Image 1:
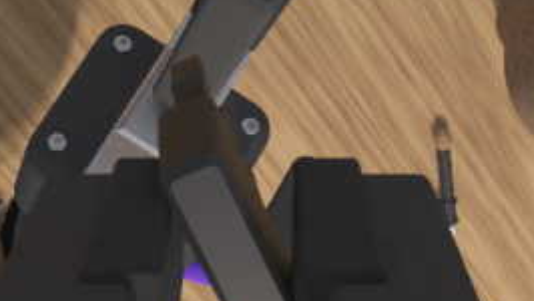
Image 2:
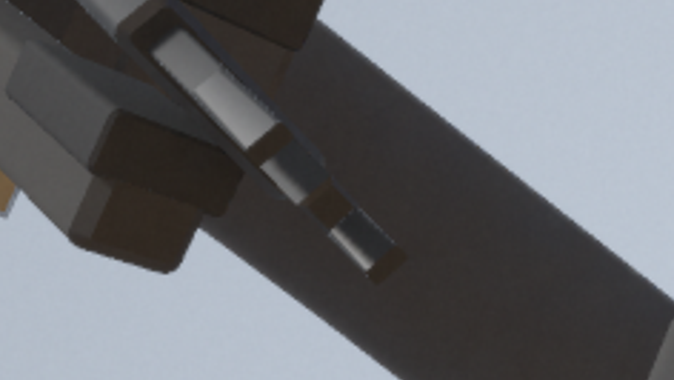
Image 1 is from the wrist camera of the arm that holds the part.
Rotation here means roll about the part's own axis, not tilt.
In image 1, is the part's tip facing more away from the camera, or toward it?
away

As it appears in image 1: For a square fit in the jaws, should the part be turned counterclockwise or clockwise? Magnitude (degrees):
clockwise, 23°
